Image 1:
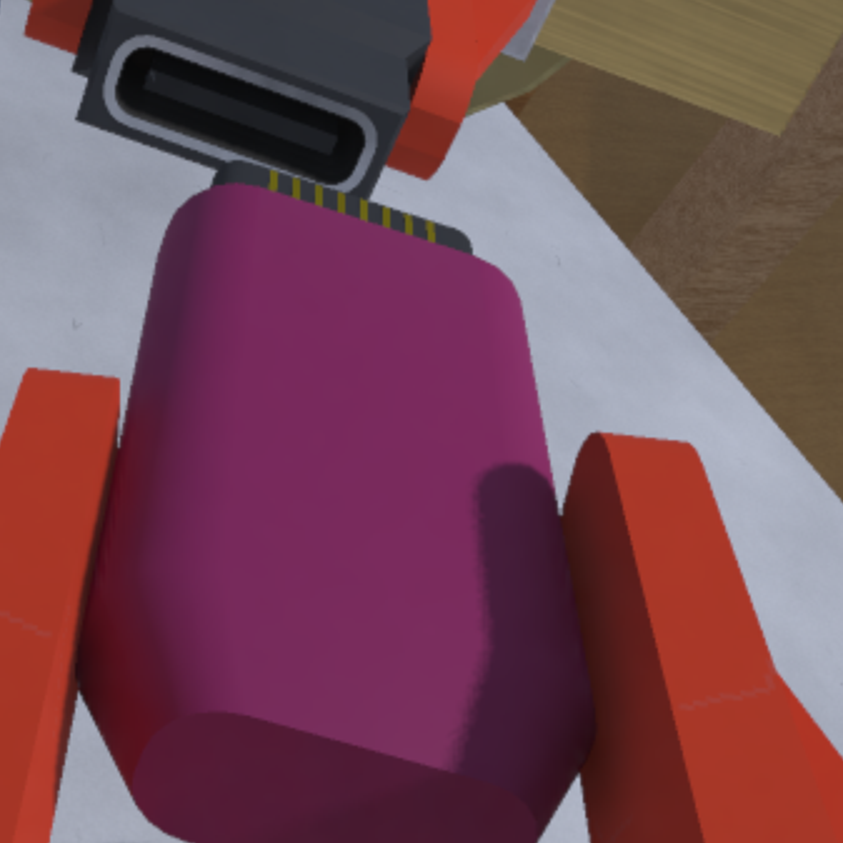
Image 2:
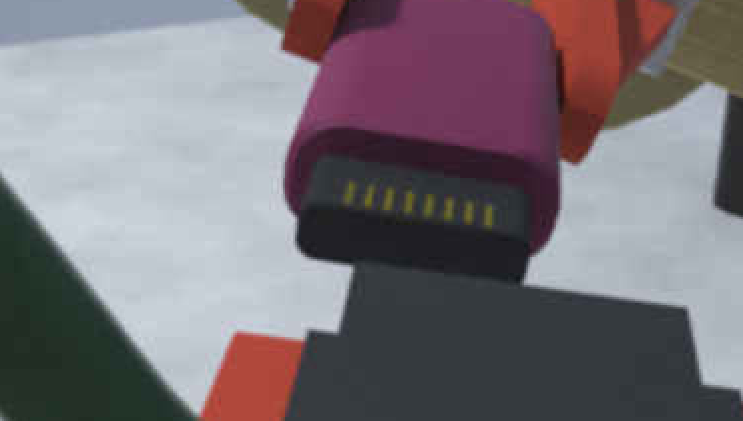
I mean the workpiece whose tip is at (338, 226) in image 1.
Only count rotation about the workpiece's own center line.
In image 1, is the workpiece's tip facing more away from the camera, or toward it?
Away
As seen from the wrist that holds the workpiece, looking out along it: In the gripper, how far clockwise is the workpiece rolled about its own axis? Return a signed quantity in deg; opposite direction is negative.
12
